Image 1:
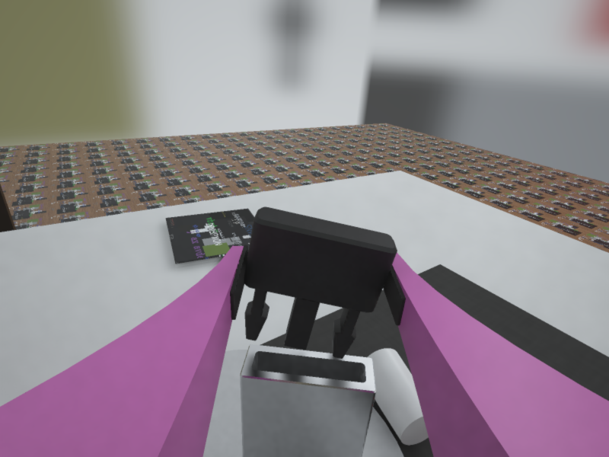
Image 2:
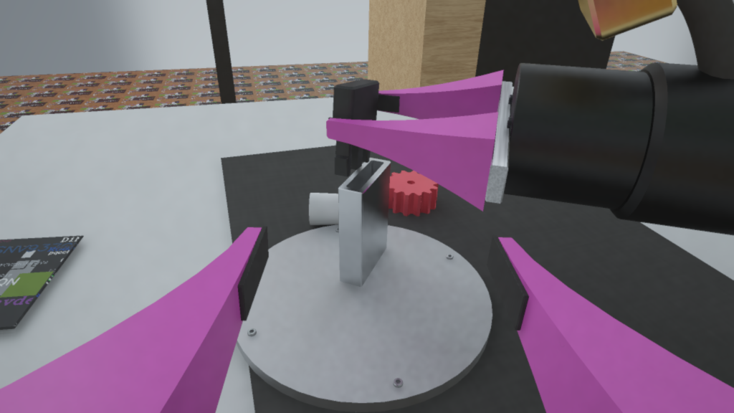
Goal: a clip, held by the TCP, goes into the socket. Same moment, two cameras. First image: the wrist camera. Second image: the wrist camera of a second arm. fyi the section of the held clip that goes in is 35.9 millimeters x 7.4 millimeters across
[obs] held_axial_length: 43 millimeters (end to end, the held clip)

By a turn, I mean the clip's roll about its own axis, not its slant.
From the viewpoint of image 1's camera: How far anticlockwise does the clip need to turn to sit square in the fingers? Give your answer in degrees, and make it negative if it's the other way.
4
